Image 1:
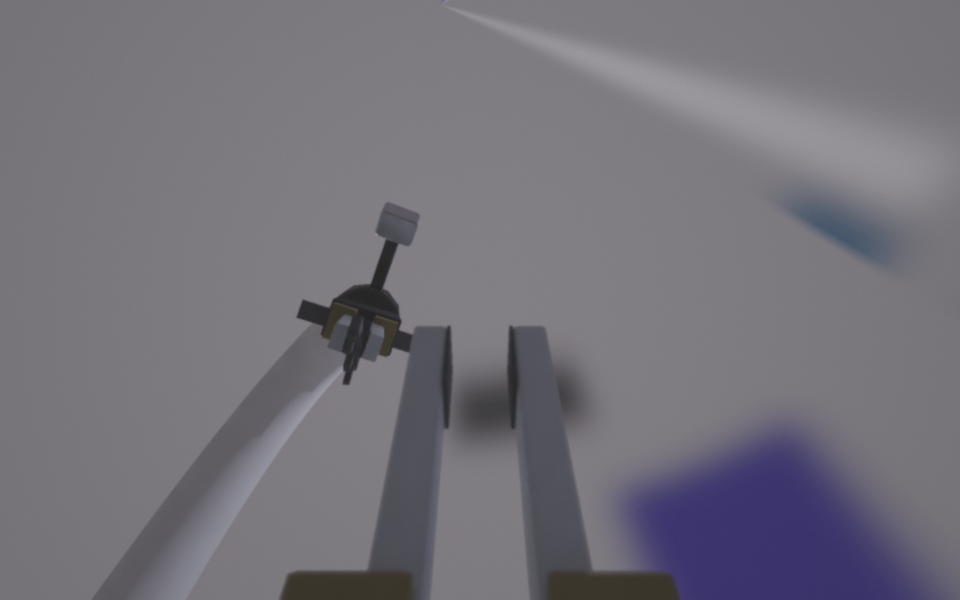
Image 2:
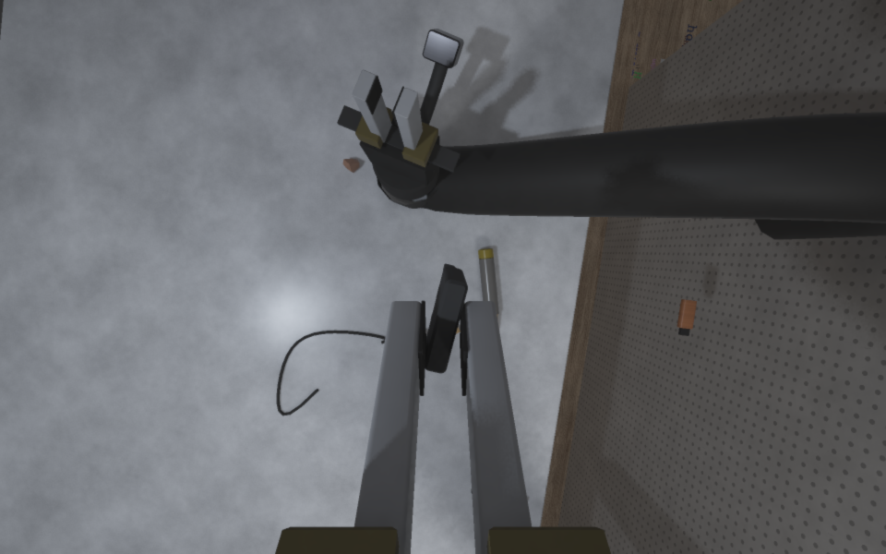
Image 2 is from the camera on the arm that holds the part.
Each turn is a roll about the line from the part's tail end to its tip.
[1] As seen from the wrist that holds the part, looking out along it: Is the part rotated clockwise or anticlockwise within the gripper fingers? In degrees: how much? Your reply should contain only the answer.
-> clockwise, 14 degrees
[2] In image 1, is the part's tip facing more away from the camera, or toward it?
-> toward
